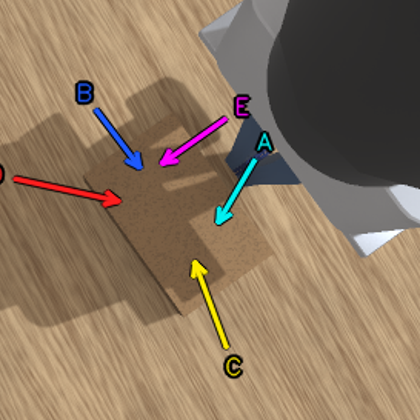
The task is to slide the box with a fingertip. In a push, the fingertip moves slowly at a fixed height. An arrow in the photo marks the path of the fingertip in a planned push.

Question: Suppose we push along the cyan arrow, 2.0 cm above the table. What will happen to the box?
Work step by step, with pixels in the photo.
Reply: The push goes from (254, 160) to (218, 222).
In the photo, it goes mostly down.
The center of mass is at (175, 215).
The push's line passes right of the center of mass.
Pushing down, right of the center of mass, turns it clockwise.
Answer: It slides, and turns clockwise by about 15° (seen from above).
